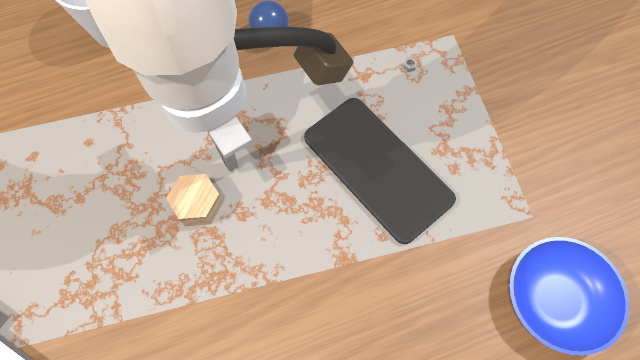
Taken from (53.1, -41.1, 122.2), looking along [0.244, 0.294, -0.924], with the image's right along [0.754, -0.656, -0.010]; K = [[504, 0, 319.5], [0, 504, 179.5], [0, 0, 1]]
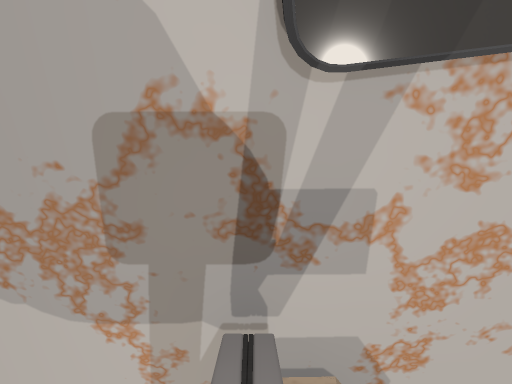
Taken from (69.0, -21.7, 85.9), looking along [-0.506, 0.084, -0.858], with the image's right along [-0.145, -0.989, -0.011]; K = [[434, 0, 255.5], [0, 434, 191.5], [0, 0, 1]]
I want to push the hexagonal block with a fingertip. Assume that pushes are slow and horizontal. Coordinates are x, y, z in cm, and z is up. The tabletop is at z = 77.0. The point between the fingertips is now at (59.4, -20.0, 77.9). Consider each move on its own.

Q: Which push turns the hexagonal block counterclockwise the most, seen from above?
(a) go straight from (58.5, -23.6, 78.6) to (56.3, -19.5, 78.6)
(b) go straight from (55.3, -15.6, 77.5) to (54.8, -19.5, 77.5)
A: (a)

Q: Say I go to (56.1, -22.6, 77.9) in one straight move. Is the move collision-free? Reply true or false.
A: false

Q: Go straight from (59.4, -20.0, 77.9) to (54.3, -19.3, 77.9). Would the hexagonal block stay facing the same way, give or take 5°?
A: No.

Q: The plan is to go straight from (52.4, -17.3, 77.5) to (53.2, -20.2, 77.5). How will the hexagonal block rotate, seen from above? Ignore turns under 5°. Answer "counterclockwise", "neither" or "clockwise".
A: counterclockwise

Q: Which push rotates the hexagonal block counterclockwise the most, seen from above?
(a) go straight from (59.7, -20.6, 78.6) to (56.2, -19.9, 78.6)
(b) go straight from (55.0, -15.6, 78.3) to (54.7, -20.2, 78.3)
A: (a)

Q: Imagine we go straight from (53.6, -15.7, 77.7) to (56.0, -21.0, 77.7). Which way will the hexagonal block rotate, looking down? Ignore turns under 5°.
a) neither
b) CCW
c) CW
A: c

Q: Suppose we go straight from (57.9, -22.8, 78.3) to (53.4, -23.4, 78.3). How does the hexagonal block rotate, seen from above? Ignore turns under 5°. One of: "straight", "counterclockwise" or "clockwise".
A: clockwise

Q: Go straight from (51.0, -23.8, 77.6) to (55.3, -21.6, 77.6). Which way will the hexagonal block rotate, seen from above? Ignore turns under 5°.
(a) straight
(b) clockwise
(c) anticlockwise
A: c

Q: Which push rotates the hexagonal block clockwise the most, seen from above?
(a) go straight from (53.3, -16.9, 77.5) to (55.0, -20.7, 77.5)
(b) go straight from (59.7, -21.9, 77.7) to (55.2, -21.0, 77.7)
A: (a)

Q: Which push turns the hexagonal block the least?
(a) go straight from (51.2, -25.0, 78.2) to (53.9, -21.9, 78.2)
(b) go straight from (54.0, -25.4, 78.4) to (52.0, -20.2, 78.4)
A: (a)

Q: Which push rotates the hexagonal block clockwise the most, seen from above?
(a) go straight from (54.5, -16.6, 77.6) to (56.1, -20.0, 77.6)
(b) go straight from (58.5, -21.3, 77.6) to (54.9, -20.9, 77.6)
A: (a)
